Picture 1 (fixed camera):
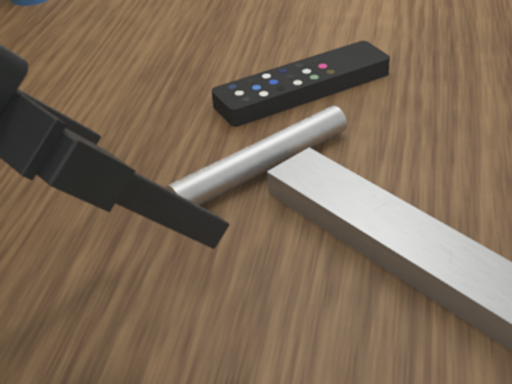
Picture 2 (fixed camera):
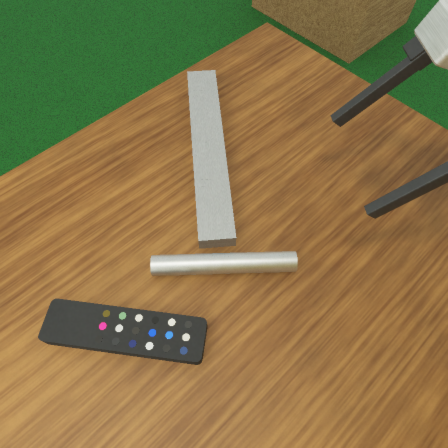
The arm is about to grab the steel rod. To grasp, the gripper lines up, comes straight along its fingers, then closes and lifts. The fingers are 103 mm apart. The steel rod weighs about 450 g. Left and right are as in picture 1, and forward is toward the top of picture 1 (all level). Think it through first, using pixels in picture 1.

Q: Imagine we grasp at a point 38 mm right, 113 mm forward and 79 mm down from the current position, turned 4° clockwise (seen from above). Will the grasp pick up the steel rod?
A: Open fingertips: (191, 144) and (280, 207)
Their height above the table: 9 mm
Way in: clear.
The fingers overlap it by 23 mm from their tips.
Width at the pads: 21 mm
Once gripped, the pads press on it head-on.
Weight: about 450 g
Center of mass: (260, 157)
The pads can hold that.
Answer: Yes.
